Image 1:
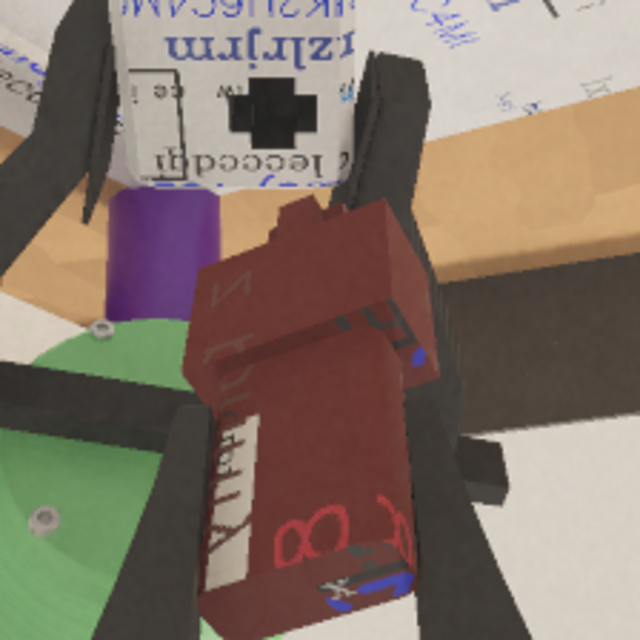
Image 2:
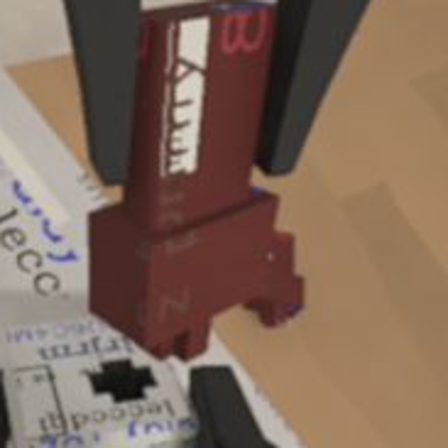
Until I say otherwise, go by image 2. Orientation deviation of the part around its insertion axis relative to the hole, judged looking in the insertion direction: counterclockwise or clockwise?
counterclockwise
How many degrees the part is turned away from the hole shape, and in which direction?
25.5° counterclockwise
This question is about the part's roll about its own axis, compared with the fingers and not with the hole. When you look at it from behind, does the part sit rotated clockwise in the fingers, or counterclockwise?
counterclockwise
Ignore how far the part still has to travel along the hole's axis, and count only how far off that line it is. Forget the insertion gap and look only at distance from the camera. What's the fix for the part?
Move it away from the camera.
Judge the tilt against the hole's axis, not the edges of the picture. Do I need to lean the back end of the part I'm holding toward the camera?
Yes.
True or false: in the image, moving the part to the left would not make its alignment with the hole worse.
True
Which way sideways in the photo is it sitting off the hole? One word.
right
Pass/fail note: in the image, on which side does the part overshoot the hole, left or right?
Right
